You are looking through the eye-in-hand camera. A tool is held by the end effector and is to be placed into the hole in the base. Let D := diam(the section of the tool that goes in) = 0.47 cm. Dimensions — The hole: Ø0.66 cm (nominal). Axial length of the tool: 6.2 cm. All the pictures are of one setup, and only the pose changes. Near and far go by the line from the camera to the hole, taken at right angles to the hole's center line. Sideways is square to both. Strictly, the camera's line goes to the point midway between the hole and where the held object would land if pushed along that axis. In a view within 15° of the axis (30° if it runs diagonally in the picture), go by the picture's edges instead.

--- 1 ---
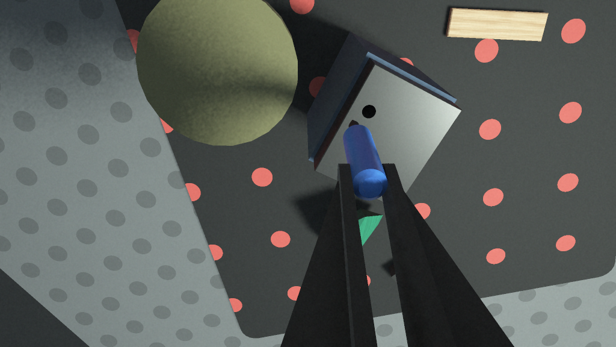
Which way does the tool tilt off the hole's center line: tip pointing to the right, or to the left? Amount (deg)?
Right, 2°

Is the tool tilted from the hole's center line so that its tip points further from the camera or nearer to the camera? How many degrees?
Nearer, 2°

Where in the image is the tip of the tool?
(352, 120)

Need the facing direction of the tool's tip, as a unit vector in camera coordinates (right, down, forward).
[0.00, -0.45, 0.89]

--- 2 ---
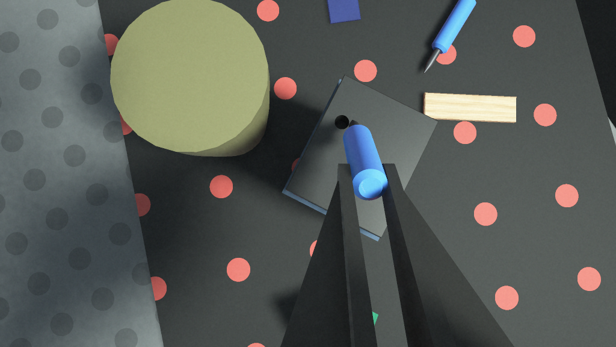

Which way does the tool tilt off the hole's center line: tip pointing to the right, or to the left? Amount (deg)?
0°

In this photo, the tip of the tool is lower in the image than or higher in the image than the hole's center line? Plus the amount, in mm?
0.0 mm

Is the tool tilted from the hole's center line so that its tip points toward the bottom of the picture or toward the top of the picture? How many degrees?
Up, 31°

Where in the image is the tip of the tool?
(352, 120)

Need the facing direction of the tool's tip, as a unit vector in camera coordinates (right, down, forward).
[0.00, -0.45, 0.89]

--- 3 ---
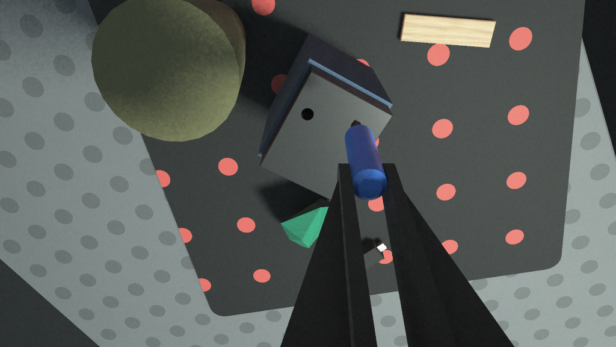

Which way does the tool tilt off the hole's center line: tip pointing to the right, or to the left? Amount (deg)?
Right, 1°

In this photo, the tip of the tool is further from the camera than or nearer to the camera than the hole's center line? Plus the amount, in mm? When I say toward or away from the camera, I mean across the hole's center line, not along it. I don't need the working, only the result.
Nearer, 4.1 mm

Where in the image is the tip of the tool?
(354, 120)

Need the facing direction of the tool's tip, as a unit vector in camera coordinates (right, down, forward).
[0.02, -0.45, 0.89]

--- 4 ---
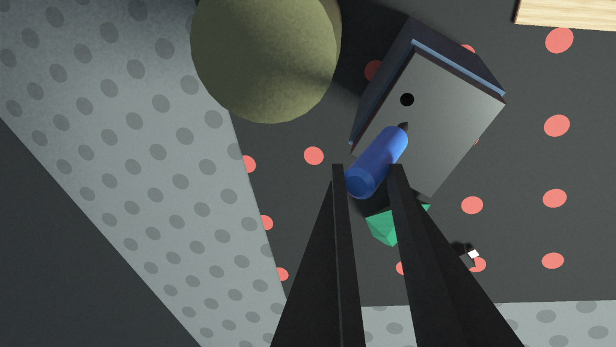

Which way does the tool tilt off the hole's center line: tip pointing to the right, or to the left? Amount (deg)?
Right, 16°

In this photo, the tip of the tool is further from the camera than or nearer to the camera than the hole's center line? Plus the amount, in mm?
Further, 4.1 mm

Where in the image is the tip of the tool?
(407, 122)

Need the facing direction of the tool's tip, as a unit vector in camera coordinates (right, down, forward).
[0.45, -0.42, 0.79]

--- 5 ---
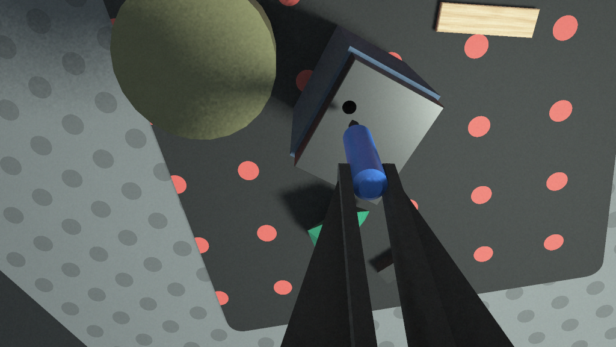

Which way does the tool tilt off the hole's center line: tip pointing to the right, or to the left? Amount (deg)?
Right, 1°

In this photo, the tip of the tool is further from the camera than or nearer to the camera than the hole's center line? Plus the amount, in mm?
Further, 3.2 mm

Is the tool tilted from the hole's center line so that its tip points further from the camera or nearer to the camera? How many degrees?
Nearer, 1°

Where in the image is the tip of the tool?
(352, 120)

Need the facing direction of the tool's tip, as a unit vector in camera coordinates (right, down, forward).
[0.00, -0.45, 0.89]

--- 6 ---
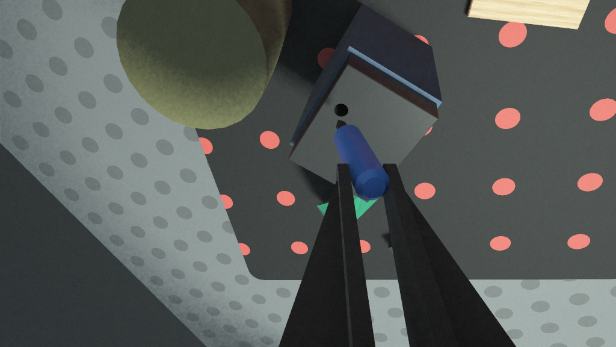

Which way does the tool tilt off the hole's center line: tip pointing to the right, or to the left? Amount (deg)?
Left, 15°

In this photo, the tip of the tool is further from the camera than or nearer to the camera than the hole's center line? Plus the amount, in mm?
0.0 mm

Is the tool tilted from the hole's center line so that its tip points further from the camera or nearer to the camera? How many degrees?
Further, 11°

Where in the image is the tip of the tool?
(338, 120)

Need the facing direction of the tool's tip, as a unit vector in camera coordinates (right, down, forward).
[-0.12, -0.45, 0.88]
